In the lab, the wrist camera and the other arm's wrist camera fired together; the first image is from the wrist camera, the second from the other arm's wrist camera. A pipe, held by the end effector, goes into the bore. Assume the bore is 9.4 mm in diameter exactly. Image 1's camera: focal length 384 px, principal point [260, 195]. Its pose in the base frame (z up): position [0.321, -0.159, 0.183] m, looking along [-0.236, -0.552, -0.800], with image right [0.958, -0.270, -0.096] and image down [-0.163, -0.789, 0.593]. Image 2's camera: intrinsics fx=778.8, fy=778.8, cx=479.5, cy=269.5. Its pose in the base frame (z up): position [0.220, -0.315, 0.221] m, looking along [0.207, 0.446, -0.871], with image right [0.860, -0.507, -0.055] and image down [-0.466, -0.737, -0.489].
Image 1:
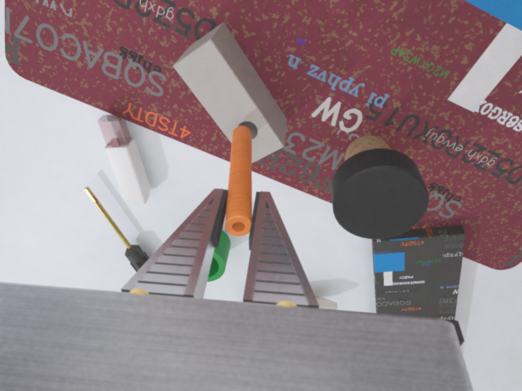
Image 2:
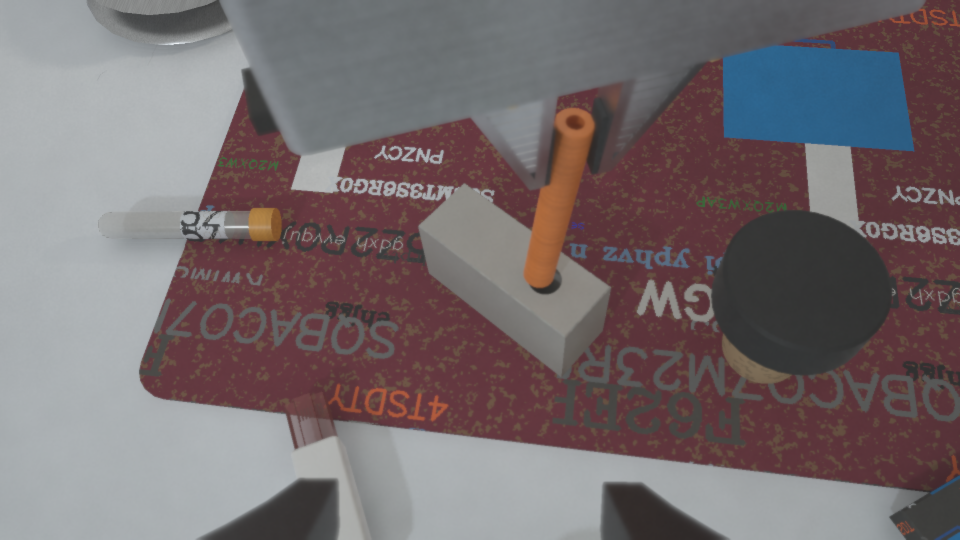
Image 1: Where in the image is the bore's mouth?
[247, 130]

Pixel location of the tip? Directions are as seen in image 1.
[242, 134]

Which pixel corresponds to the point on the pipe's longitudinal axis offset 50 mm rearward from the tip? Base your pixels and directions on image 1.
[239, 204]

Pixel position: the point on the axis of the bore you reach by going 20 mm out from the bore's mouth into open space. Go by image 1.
[241, 153]

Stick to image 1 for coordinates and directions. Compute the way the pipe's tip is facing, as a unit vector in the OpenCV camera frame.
[-0.02, -0.59, 0.80]

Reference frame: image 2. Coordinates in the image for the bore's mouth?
[545, 279]

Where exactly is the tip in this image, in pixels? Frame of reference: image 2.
[538, 274]

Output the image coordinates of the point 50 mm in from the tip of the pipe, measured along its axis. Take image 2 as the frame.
[566, 158]

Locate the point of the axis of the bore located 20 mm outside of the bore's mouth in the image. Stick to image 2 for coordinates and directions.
[546, 242]

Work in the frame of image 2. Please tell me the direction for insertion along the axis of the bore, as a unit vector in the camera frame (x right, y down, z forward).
[0.06, 0.49, 0.87]

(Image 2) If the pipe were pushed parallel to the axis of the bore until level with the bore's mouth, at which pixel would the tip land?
[538, 280]

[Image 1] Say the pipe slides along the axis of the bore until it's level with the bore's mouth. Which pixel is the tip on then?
[243, 130]

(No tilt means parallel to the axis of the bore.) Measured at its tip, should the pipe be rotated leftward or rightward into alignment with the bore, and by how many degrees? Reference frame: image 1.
Rightward, 7°

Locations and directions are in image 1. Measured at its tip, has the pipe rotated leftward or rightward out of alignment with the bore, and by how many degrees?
Leftward, 7°

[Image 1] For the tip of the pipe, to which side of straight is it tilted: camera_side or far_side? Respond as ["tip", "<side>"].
["tip", "far_side"]

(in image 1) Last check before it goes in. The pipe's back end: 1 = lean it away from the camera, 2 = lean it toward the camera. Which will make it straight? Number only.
1
